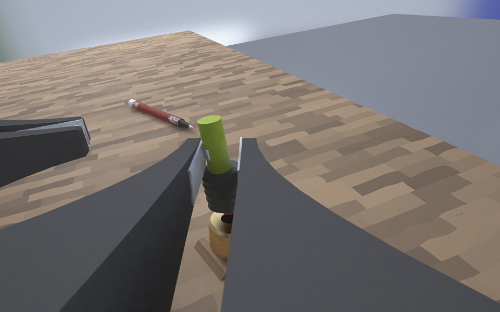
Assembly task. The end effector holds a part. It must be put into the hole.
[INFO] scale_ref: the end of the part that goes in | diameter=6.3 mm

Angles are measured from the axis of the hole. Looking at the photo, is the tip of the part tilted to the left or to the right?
To the right.
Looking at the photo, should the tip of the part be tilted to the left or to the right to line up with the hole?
To the left.
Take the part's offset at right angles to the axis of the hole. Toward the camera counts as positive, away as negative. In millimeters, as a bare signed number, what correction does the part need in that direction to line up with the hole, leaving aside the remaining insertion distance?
2.1
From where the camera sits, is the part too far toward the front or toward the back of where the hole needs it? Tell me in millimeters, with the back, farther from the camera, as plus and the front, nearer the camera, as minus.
+2.1 mm
